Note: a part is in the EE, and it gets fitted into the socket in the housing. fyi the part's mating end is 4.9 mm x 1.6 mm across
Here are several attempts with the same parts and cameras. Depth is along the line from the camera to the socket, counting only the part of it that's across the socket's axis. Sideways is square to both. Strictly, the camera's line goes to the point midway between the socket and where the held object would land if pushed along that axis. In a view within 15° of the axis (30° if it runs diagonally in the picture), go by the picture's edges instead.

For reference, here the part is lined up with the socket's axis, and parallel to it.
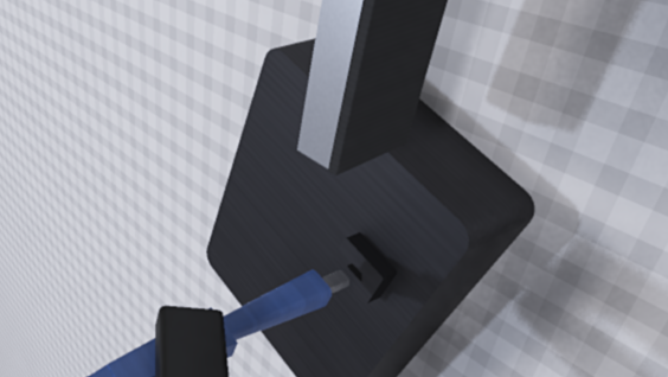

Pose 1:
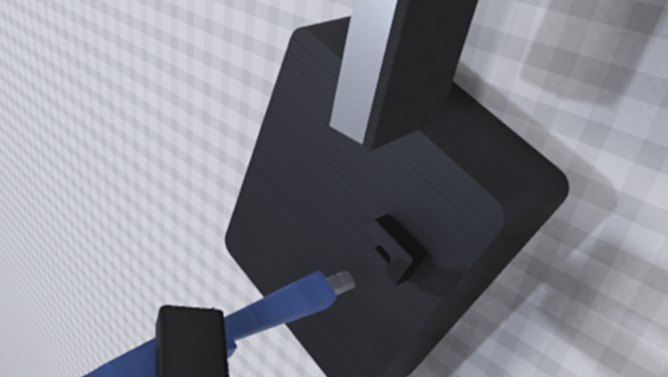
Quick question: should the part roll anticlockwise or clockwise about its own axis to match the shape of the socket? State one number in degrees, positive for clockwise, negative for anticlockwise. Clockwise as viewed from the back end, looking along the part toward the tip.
-7
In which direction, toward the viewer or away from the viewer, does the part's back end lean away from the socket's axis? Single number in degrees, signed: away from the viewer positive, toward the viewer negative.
2

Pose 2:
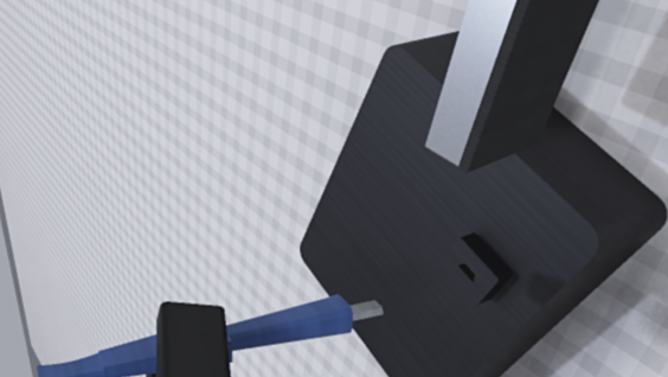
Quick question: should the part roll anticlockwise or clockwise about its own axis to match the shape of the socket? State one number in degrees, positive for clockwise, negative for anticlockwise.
27
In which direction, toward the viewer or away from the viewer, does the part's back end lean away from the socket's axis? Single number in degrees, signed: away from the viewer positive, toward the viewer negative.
8

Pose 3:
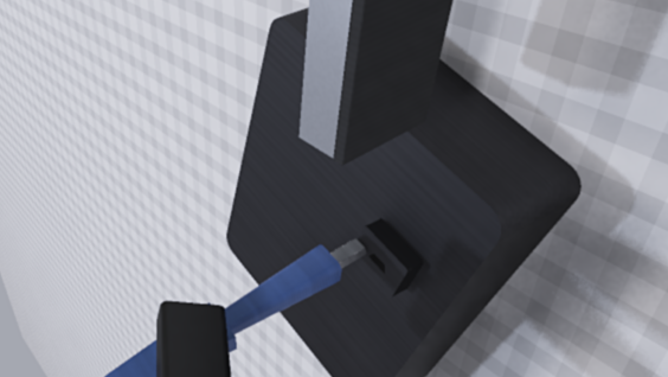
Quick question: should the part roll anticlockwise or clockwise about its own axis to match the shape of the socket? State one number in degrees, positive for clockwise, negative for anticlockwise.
4
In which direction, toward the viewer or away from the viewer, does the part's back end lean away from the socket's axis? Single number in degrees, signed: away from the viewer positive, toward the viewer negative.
9

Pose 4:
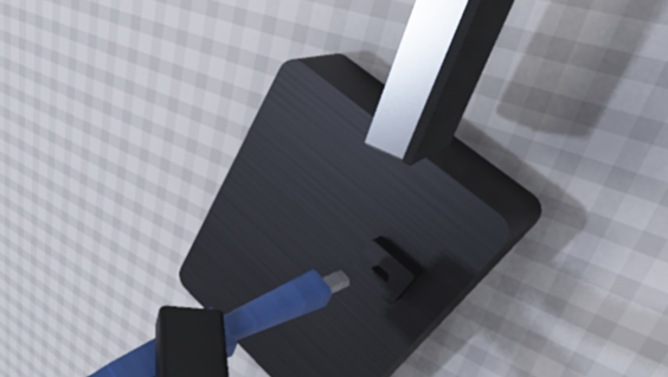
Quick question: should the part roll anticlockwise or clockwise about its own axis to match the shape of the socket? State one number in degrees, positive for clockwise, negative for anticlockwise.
0
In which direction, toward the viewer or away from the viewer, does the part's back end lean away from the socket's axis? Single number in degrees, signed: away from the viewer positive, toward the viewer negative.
16

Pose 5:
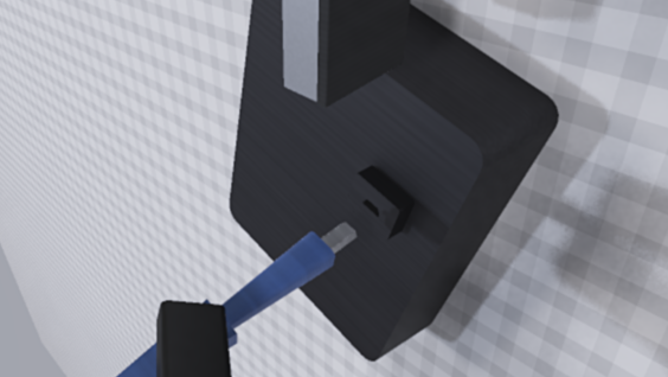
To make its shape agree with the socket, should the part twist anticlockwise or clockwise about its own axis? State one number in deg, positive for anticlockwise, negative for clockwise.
2
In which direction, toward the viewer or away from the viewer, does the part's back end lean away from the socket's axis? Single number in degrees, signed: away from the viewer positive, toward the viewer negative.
7

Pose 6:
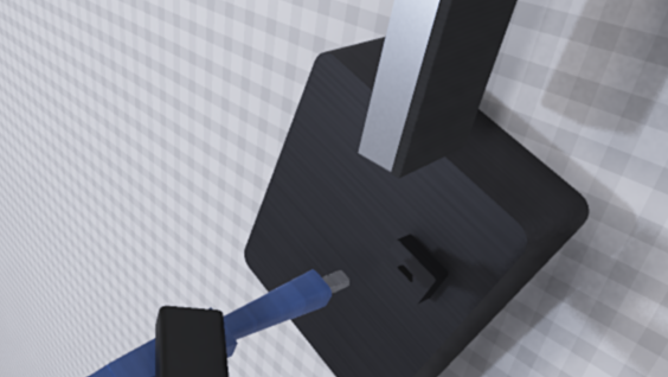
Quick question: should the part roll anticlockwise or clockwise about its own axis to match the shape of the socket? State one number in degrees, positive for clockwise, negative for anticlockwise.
0
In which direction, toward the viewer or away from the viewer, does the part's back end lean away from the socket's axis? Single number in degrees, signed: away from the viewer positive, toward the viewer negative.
0

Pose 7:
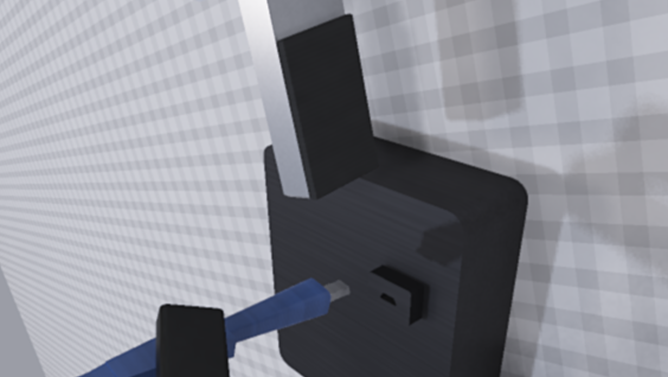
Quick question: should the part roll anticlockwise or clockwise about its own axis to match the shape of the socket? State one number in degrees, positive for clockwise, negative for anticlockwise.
-10
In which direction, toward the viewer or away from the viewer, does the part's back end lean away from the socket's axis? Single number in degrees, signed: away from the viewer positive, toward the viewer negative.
-6
